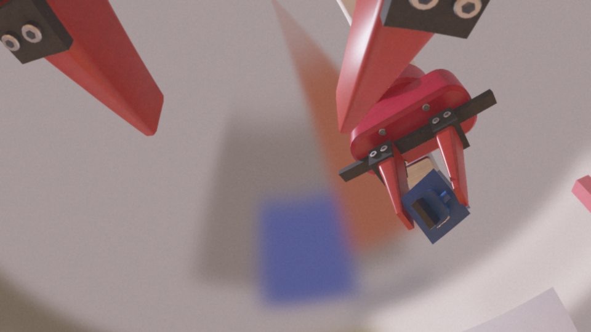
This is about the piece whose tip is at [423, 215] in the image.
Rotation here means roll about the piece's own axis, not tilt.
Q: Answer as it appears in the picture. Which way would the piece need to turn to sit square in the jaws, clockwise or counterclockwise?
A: clockwise
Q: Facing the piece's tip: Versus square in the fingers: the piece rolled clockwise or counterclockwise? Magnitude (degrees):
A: counterclockwise, 17°
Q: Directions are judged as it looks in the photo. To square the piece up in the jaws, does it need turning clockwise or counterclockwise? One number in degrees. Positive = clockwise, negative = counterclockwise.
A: 17
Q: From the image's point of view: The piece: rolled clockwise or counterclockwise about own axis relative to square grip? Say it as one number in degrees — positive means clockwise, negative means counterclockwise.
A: -17
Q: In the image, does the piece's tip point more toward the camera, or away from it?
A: toward
